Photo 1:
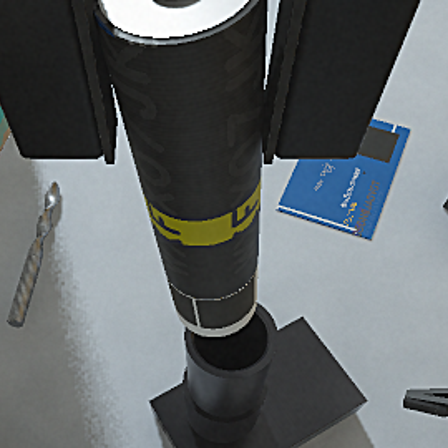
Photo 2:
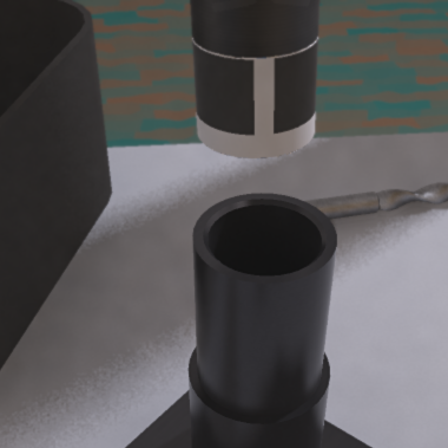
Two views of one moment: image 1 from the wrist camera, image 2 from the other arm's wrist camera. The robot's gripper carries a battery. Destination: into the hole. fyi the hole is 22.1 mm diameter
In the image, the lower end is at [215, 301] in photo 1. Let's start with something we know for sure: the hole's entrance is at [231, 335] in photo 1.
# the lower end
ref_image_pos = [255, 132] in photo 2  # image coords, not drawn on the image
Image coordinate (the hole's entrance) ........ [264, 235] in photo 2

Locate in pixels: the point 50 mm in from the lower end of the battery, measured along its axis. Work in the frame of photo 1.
[195, 131]
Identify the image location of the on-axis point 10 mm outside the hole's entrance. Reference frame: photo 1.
[233, 318]
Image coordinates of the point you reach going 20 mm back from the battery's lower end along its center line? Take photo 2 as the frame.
[255, 19]
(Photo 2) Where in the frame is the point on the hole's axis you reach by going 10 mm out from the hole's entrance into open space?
[266, 192]
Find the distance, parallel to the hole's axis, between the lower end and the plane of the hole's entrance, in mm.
19.8 mm
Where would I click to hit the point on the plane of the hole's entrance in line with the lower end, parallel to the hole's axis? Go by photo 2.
[253, 220]
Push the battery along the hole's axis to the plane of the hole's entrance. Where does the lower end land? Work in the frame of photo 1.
[213, 336]
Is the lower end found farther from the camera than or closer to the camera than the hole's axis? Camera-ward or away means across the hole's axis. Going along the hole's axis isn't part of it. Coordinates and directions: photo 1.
closer
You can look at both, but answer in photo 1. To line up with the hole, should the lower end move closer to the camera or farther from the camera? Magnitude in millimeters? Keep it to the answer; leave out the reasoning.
farther, 0.8 mm
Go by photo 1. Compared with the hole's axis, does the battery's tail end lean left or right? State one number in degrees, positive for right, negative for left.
-5.0
